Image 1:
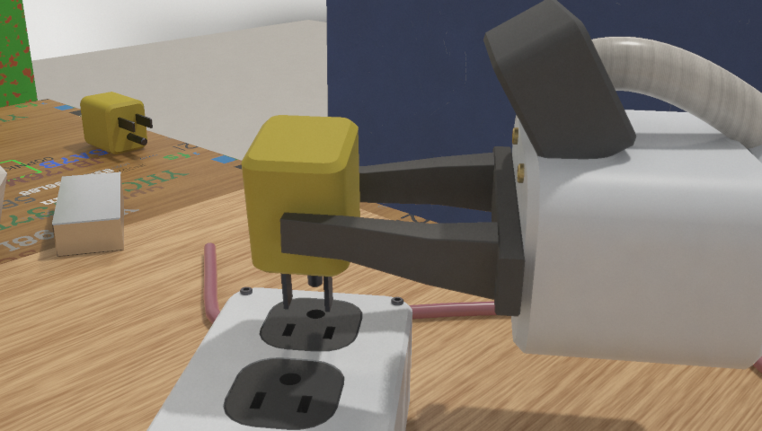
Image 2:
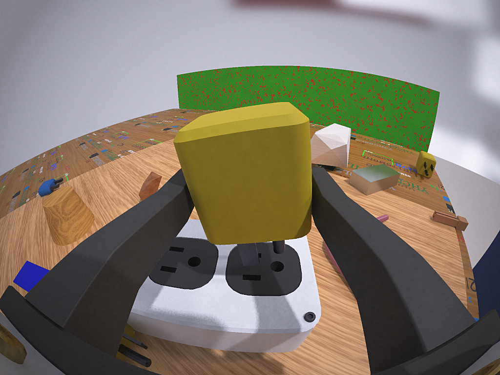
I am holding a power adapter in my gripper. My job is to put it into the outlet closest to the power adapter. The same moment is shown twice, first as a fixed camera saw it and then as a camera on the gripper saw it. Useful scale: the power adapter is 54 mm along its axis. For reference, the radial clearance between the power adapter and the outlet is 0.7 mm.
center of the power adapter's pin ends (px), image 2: [265, 251]
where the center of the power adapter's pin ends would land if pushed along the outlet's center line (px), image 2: [263, 266]
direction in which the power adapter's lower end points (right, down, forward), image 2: [0.16, 0.86, 0.49]
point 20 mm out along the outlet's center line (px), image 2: [266, 234]
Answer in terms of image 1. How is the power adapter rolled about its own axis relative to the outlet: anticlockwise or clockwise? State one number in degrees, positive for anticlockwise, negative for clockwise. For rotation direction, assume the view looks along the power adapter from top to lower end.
0.0
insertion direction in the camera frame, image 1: [-0.01, 0.93, 0.38]
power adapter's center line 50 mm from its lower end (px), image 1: [302, 151]
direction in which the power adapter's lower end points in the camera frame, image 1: [0.01, 0.86, 0.52]
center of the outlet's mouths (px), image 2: [263, 266]
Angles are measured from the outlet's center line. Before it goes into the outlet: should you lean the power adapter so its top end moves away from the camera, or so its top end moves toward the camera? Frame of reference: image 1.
away
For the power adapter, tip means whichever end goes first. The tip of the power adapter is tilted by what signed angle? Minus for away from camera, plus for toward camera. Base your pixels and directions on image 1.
-8.9°
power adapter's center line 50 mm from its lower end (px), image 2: [243, 127]
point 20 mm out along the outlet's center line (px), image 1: [311, 266]
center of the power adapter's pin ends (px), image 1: [311, 295]
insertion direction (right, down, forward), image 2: [0.00, 0.86, 0.51]
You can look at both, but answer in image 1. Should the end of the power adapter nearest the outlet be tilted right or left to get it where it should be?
left
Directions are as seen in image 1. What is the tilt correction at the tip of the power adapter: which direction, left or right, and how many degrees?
Left, 2.0°
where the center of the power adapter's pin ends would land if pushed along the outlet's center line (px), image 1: [312, 323]
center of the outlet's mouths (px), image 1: [312, 323]
